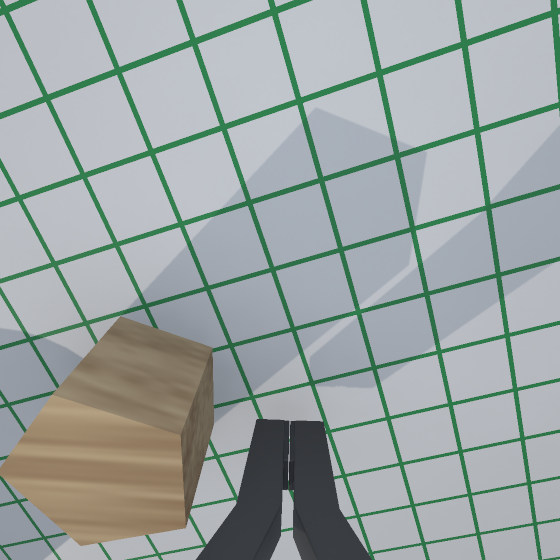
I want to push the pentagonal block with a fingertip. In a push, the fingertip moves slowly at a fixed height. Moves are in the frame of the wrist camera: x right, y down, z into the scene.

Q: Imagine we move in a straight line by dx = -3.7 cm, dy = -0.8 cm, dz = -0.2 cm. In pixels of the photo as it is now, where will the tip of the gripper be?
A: (163, 409)

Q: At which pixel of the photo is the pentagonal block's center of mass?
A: (129, 424)

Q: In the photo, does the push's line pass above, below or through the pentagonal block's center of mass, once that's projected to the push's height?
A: Through it

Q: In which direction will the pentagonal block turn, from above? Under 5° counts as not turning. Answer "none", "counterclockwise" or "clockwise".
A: none

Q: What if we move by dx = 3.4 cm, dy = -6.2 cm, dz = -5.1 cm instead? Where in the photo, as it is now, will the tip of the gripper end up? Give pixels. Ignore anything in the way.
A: (492, 187)

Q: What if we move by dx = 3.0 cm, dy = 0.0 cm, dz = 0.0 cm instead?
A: (390, 434)

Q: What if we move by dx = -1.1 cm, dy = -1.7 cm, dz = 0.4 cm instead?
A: (253, 372)

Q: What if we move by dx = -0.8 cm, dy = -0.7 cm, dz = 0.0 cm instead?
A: (263, 412)

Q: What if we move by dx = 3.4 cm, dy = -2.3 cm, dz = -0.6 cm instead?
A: (412, 361)
